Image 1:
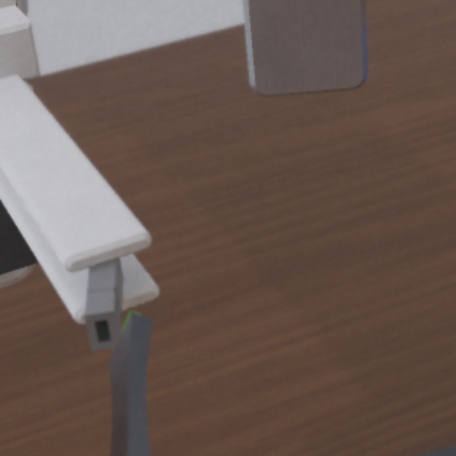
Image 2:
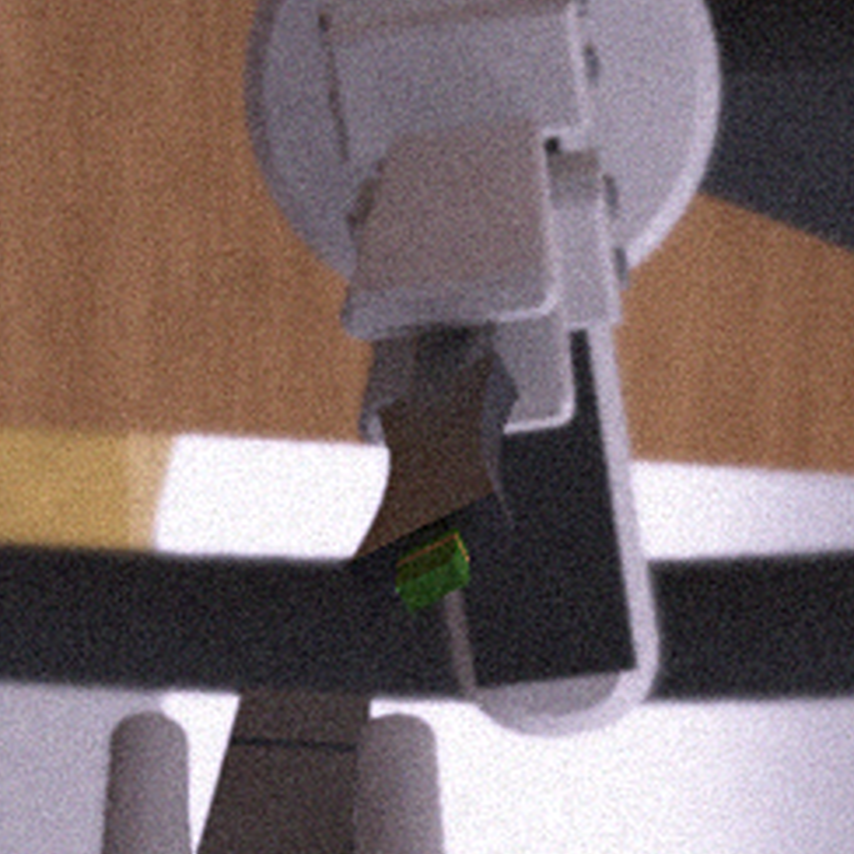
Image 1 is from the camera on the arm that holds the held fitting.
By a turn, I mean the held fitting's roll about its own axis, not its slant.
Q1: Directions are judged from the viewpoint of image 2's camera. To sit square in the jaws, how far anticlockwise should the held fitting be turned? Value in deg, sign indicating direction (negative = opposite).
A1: -19
